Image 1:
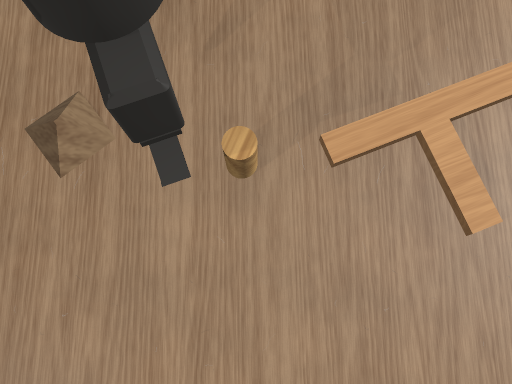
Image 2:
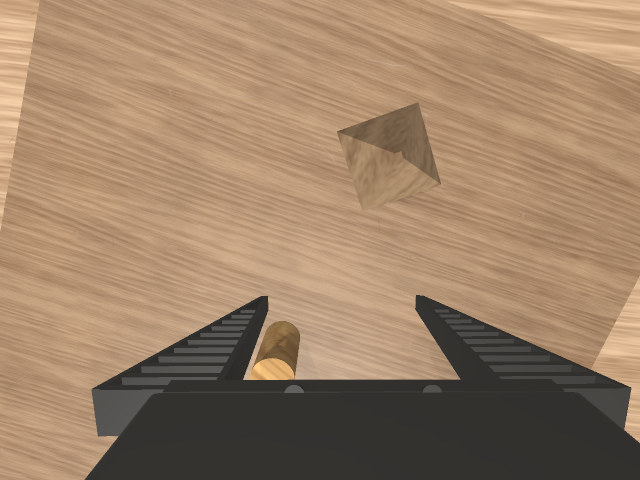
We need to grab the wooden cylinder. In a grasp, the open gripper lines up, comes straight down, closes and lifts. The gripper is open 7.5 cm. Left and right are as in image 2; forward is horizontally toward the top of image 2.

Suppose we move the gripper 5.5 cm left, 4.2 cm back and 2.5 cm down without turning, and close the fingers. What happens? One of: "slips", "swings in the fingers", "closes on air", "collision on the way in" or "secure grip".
secure grip

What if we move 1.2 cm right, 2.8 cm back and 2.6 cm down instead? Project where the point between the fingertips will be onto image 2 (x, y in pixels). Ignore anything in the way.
(359, 331)

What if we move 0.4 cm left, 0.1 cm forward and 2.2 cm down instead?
(332, 287)

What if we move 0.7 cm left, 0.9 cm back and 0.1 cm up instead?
(328, 319)

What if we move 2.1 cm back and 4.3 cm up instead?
(347, 391)

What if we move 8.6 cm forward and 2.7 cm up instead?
(348, 116)

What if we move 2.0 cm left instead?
(302, 302)

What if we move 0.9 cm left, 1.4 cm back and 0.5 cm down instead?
(323, 323)
